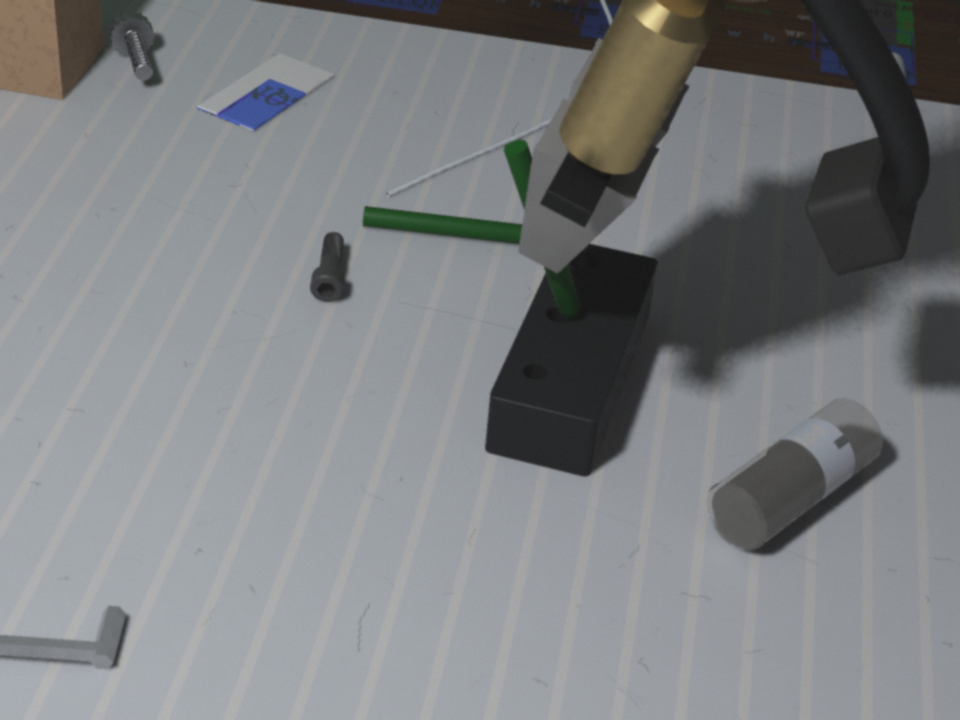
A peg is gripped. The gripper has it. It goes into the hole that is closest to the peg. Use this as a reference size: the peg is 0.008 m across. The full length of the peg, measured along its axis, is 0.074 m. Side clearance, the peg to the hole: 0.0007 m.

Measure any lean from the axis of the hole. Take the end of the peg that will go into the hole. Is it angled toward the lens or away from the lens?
Away from the lens
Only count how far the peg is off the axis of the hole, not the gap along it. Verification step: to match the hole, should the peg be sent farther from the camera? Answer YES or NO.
YES
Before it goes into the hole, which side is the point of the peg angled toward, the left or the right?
It's angled toward the right.
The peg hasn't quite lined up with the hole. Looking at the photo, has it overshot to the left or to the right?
It has overshot to the right.
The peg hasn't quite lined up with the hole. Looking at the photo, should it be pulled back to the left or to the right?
It should be pulled back to the left.
